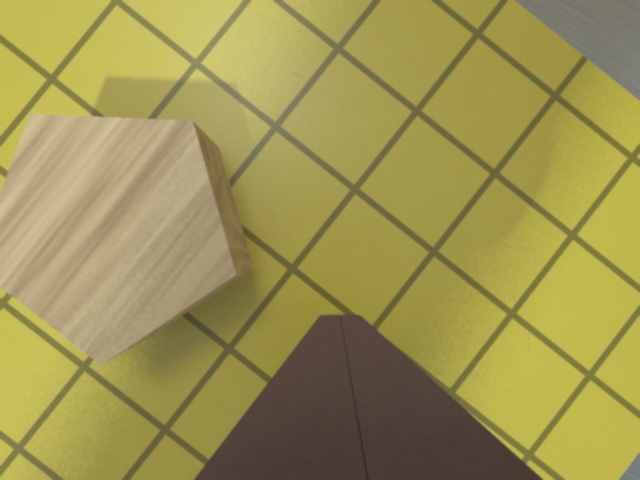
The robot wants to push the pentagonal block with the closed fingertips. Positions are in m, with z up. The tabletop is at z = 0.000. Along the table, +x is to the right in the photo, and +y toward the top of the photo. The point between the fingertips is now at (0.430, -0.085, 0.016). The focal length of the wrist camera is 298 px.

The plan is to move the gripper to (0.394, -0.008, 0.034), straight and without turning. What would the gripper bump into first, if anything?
Nothing

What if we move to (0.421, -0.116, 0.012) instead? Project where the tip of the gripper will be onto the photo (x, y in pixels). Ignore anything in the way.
(310, 414)

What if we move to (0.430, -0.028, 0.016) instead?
(339, 137)
